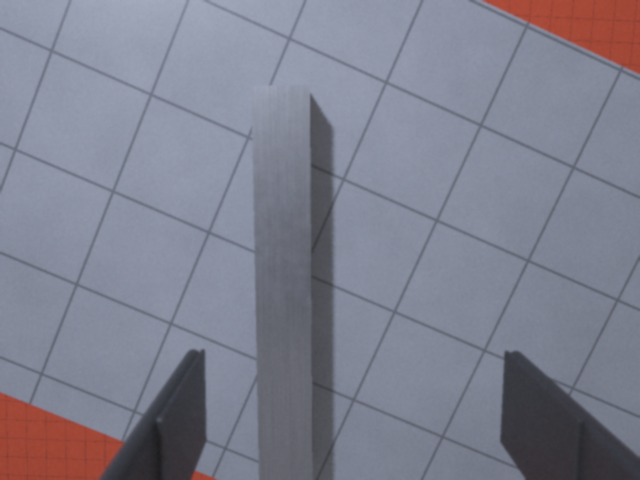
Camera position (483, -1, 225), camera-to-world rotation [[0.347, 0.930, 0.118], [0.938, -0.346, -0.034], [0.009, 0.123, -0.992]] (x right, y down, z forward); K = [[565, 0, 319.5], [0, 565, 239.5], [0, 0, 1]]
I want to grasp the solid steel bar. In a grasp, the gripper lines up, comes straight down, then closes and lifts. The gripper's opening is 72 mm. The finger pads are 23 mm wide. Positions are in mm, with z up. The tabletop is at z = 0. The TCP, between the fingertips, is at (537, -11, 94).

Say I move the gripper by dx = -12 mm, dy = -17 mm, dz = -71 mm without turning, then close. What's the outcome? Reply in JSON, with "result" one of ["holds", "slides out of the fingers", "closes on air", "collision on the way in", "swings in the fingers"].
{"result": "closes on air"}

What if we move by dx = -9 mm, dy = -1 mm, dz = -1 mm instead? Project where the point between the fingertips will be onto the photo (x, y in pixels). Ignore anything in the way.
(339, 363)

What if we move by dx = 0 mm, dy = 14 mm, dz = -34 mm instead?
(388, 336)

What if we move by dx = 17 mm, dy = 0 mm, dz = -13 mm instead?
(372, 433)

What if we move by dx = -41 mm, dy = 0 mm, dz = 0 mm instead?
(295, 241)

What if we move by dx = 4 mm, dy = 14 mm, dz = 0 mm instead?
(415, 392)

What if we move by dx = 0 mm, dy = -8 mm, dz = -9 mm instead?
(321, 393)

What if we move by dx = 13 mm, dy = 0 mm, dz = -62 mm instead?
(354, 359)

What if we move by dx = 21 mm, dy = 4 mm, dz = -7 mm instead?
(394, 450)
